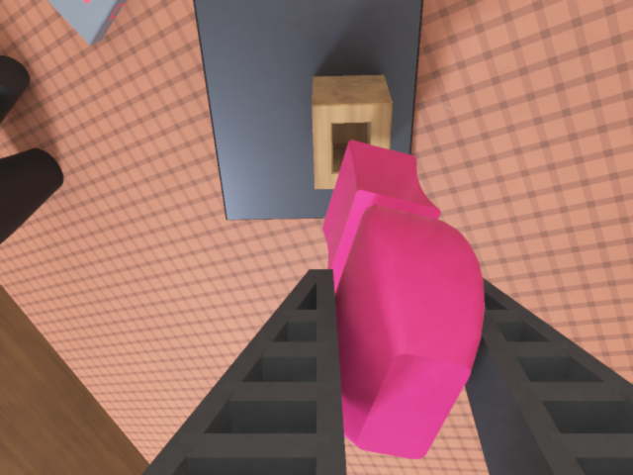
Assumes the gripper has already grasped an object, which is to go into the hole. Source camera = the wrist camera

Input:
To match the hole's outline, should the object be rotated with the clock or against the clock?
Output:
against
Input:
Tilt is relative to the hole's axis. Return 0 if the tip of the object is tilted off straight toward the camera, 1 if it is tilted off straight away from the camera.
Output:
1
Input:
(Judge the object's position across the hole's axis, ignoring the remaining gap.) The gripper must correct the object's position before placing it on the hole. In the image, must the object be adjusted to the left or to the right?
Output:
To the left
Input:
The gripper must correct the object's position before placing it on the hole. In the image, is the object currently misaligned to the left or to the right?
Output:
To the right
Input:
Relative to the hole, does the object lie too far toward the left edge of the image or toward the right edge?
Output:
It lies too far toward the right edge.
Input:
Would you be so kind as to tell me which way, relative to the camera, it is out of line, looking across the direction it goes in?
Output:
Away from the camera
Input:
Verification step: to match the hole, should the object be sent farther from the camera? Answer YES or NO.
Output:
NO
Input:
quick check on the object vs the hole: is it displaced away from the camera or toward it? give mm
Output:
away from the camera, 1.0 mm
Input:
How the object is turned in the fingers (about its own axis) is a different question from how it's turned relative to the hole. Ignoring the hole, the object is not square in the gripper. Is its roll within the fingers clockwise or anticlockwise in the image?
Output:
Clockwise
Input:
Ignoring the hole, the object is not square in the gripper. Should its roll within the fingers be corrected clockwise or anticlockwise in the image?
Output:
Anticlockwise
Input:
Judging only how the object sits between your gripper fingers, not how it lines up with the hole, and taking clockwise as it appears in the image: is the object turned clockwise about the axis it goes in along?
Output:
Yes
